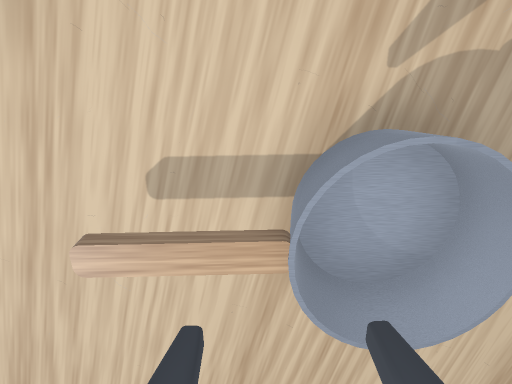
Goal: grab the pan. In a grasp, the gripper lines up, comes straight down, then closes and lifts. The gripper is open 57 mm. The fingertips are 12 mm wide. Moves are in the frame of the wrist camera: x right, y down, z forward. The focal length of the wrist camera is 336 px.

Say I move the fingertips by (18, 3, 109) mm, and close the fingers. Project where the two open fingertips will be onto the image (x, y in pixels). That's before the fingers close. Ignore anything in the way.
(255, 270) and (339, 268)

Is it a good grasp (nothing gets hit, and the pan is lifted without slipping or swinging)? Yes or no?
No
